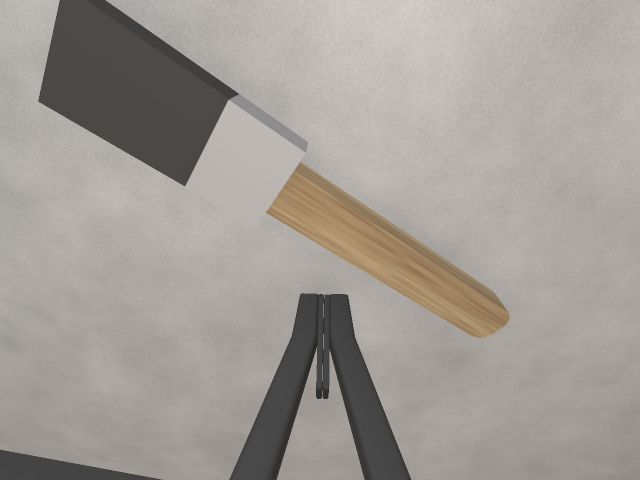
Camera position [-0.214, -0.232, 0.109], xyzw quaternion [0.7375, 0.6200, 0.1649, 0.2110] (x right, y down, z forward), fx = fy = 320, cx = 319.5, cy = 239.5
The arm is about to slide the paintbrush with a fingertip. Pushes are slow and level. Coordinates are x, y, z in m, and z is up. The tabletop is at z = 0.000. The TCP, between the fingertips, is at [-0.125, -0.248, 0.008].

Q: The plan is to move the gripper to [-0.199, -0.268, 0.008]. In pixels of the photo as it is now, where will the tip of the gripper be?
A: [219, 125]

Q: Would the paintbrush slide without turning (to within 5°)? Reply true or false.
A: false
